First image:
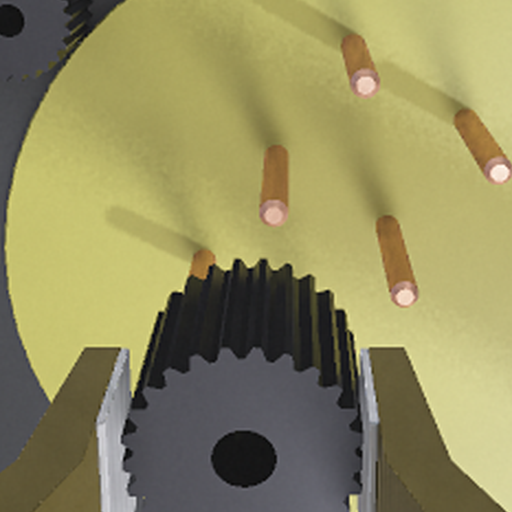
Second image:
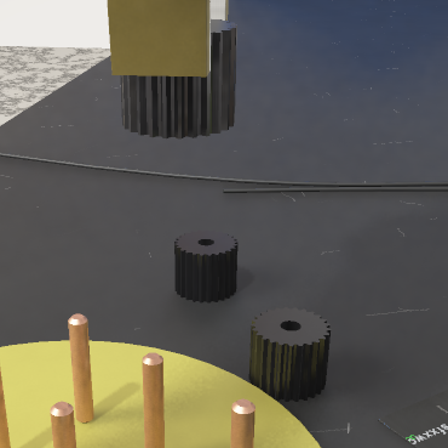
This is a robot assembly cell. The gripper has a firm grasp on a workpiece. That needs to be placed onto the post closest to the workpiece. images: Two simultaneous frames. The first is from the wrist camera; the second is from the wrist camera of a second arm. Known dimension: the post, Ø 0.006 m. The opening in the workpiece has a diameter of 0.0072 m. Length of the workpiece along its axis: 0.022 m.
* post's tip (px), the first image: (273, 215)
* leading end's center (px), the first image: (252, 352)
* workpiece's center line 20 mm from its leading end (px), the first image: (245, 445)
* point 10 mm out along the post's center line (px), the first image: (272, 235)
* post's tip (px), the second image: (152, 355)
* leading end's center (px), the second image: (178, 122)
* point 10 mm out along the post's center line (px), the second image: (151, 324)
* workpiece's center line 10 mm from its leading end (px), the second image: (178, 81)
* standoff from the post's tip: 66.3 mm
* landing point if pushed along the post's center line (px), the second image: (179, 355)
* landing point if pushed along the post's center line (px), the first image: (266, 180)
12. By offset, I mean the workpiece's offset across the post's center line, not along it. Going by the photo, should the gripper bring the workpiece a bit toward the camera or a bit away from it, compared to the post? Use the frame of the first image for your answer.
A bit away from the camera, 7.4 mm.
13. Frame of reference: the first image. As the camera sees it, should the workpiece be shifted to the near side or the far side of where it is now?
the far side
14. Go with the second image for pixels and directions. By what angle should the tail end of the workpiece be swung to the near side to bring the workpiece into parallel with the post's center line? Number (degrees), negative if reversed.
0
